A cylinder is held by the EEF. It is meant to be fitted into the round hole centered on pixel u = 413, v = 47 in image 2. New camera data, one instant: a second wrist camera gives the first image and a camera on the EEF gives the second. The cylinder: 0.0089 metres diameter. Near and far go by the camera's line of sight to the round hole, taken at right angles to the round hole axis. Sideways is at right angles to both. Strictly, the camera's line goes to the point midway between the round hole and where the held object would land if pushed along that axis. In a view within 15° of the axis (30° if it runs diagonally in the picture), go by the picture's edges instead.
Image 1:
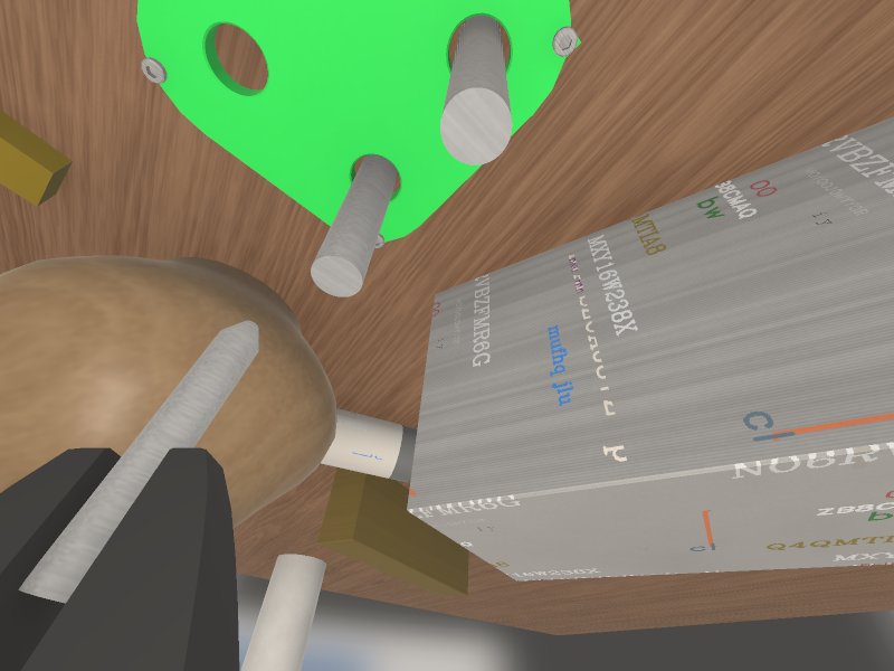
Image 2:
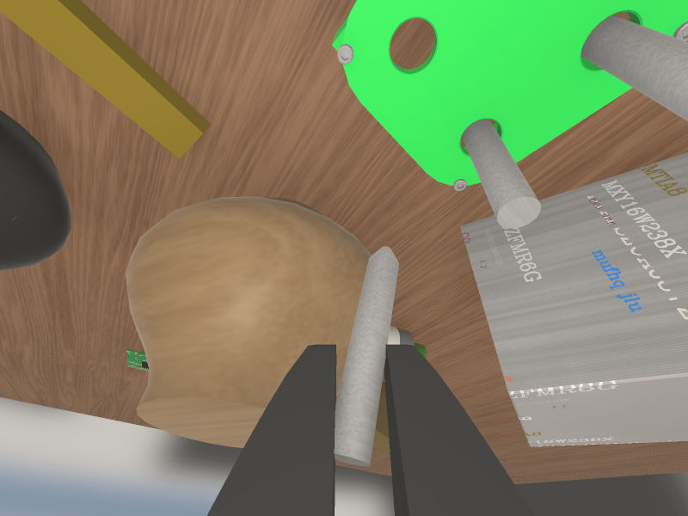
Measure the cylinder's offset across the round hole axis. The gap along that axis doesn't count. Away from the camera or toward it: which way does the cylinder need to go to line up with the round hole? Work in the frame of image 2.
toward

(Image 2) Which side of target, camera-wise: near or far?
Far.

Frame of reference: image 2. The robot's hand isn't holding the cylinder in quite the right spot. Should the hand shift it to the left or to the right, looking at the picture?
It should shift it to the right.

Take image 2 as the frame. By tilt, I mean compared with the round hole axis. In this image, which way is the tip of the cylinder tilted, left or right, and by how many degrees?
Right, 9 degrees

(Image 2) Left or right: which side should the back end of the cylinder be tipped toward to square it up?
Right

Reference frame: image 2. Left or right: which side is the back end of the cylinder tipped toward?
Left
